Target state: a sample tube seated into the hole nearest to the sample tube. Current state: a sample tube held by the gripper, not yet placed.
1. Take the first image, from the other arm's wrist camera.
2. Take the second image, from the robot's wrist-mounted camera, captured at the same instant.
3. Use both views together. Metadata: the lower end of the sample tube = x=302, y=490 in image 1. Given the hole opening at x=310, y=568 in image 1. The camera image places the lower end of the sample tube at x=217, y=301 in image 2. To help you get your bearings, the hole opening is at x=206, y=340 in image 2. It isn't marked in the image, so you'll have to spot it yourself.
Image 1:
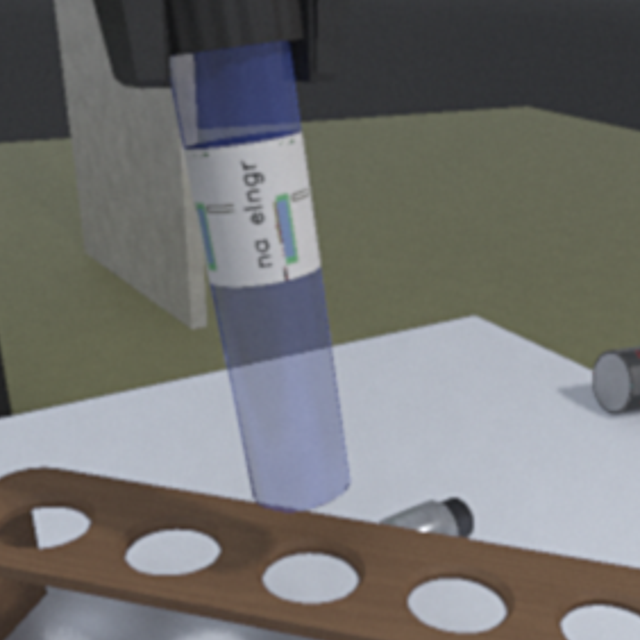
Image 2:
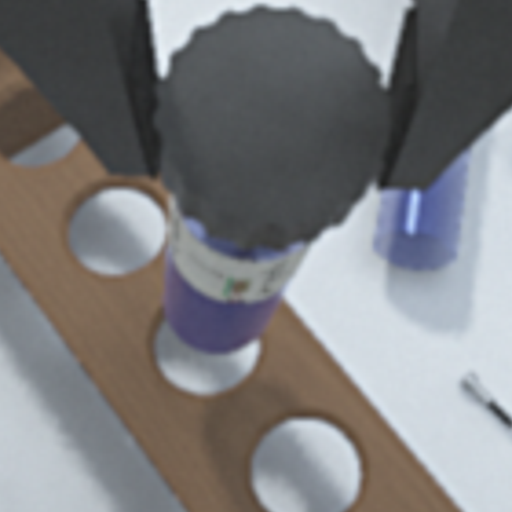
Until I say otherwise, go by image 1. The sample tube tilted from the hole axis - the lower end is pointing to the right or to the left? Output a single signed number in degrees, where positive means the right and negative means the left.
9.2

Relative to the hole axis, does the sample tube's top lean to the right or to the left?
left

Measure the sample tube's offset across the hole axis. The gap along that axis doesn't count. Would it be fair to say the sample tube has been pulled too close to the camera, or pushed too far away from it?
pulled

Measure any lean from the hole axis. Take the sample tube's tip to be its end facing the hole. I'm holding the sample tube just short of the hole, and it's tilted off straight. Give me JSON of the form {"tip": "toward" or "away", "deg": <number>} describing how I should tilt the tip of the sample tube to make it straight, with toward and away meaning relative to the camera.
{"tip": "away", "deg": 4.9}

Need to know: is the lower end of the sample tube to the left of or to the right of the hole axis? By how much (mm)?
2.6 mm left

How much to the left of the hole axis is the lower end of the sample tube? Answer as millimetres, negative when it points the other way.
2.6

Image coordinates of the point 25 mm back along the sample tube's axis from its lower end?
x=287, y=402

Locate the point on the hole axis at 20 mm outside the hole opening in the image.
x=311, y=508

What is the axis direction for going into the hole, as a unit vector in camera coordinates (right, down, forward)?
[-0.04, 0.84, 0.54]

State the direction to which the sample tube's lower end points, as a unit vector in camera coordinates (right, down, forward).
[0.12, 0.88, 0.47]

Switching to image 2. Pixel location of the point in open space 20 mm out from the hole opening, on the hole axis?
x=204, y=312

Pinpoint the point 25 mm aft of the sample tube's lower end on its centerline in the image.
x=225, y=276

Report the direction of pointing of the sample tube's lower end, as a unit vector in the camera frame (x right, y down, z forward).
[-0.09, 0.29, 0.95]

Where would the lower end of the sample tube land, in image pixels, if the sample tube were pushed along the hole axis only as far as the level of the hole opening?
x=219, y=340

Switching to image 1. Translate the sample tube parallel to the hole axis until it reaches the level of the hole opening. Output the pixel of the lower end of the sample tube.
x=301, y=572

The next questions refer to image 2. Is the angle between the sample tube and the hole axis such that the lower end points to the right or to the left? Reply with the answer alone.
left

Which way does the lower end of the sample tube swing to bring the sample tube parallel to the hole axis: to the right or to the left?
right
